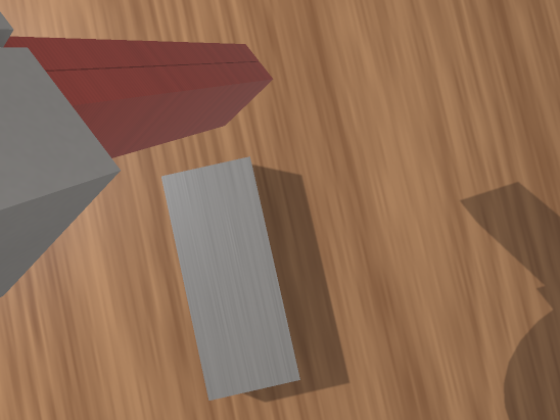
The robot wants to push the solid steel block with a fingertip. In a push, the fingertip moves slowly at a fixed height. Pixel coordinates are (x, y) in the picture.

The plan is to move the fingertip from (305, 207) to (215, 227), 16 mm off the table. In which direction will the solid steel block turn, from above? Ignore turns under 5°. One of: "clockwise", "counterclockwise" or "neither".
counterclockwise
